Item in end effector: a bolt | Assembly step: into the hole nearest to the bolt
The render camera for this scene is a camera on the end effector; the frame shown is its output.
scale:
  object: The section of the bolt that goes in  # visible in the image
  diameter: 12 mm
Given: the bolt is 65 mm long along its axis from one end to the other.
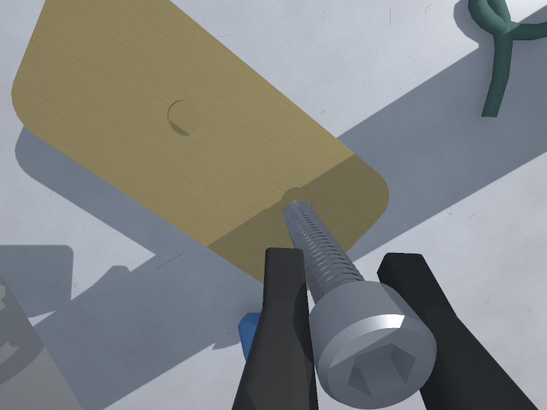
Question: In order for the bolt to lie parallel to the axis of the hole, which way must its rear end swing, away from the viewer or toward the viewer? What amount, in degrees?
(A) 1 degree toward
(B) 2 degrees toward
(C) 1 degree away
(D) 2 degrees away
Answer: B
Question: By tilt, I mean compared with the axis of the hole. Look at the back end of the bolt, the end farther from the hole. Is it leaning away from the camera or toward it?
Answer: Away
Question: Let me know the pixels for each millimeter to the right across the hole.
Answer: 2.4
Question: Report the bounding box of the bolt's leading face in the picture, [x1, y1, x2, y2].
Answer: [283, 200, 312, 227]
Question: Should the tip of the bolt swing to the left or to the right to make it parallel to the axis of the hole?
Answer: Right
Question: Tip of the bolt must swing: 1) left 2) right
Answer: 2
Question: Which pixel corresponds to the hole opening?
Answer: (296, 202)
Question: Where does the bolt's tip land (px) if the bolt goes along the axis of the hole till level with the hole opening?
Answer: (296, 206)
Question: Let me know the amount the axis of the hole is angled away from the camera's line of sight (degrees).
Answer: 19
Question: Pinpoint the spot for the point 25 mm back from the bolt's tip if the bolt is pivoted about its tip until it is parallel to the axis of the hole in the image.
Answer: (305, 243)
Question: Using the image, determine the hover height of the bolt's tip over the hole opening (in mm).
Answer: 10
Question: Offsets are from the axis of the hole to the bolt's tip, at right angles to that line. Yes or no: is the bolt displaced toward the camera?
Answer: No
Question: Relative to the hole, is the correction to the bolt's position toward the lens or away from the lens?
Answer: Toward the lens
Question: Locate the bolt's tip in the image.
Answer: (298, 214)
